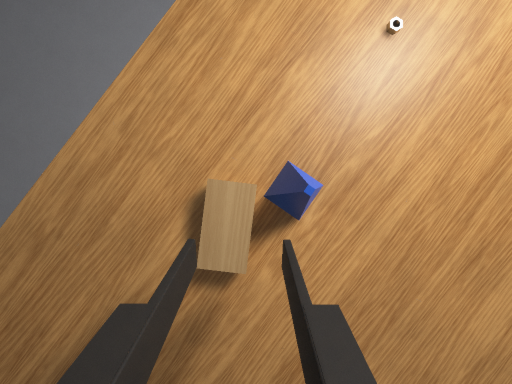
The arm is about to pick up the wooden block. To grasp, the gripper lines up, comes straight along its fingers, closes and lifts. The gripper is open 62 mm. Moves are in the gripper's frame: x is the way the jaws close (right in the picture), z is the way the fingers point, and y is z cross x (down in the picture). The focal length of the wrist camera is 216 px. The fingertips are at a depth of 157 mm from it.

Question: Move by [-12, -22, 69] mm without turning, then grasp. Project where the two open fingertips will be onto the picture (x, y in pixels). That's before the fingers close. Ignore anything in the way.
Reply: [200, 196] and [262, 196]

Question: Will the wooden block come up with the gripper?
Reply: Yes.
